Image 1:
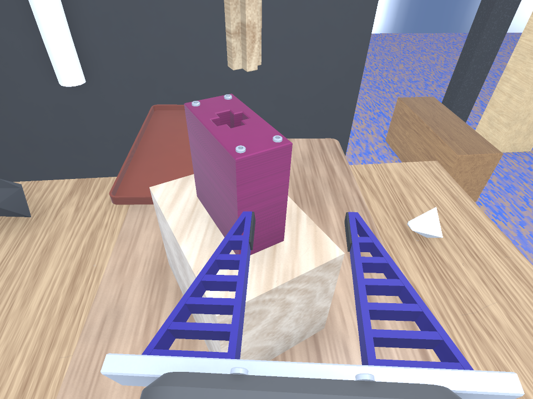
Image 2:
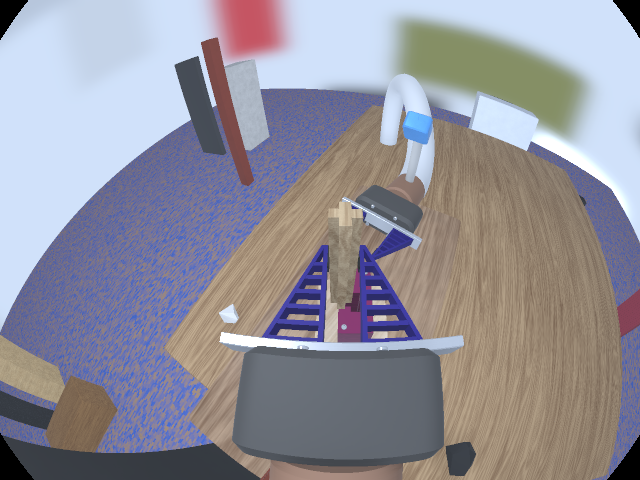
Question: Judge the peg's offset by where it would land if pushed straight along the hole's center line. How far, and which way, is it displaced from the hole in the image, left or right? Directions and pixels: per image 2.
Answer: 13.1 mm left

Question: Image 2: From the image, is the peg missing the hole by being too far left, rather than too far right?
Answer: Yes

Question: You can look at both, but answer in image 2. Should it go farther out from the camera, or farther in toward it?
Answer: Farther out from the camera, 9.8 mm.
